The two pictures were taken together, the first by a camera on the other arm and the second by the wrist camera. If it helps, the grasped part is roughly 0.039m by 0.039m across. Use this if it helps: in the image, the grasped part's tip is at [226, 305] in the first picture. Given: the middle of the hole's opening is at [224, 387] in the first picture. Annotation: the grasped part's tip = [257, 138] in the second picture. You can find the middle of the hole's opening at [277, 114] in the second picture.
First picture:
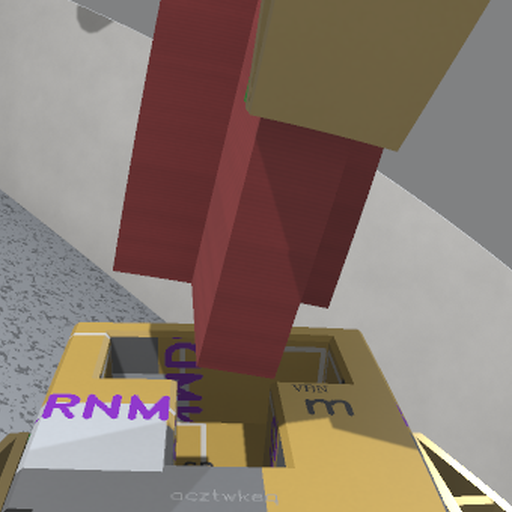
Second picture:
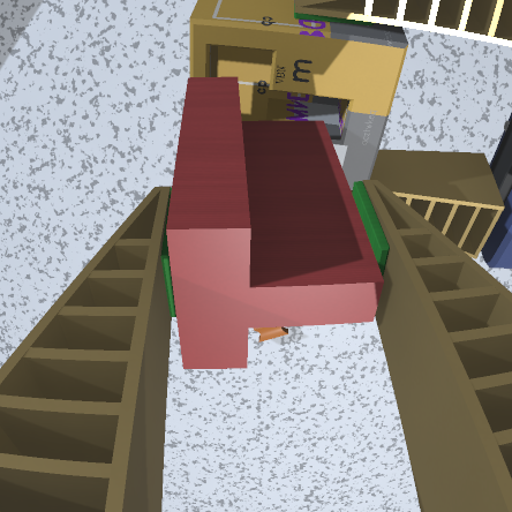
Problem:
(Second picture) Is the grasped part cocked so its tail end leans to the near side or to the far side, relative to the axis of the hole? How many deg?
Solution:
Near side, 11 deg
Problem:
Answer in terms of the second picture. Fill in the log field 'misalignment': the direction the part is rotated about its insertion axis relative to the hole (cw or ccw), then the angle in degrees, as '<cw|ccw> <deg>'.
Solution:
ccw 3
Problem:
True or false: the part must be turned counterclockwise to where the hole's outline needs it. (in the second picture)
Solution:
False
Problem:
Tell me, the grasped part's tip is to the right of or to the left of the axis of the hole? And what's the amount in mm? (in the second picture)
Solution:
Left, 5.3 mm
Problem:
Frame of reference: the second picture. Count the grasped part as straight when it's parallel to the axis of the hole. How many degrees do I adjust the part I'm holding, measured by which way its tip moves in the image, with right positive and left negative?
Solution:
7°
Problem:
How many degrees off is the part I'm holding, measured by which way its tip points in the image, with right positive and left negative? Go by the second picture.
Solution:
-7°
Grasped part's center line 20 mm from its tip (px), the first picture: [255, 195]
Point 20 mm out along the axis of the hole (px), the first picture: [229, 274]
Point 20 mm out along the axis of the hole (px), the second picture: [273, 155]
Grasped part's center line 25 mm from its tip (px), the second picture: [263, 185]
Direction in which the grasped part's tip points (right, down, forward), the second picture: [-0.03, -0.55, 0.83]
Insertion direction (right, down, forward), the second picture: [0.11, -0.69, 0.72]
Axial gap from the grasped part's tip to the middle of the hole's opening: 12.7 mm
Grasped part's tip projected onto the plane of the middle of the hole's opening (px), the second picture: [260, 112]
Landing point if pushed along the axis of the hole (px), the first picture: [223, 372]
